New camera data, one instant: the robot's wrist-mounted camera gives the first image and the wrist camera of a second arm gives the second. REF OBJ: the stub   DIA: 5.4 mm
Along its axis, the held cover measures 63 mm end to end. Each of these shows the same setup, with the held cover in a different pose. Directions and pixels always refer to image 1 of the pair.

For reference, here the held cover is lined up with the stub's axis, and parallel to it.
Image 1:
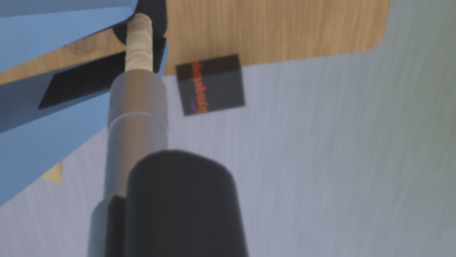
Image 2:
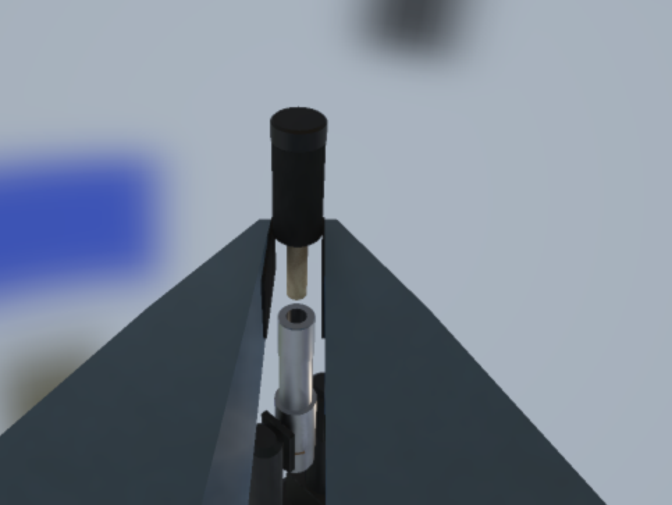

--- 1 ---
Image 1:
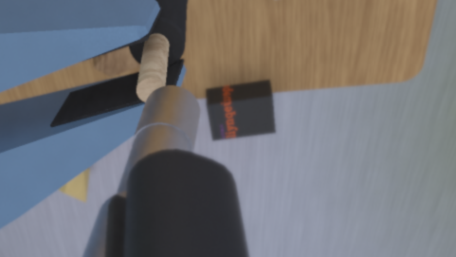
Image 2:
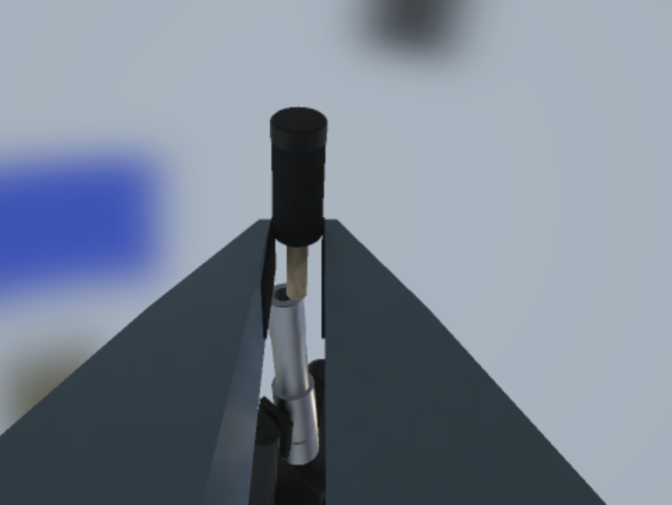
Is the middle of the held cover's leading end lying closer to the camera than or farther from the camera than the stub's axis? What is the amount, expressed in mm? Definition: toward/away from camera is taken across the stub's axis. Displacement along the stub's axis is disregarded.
1.7 mm farther

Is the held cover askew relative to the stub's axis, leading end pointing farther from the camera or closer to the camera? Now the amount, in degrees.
2° farther

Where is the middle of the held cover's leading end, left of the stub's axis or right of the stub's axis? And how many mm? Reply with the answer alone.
4.5 mm right

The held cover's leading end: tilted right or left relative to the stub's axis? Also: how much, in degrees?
5° right
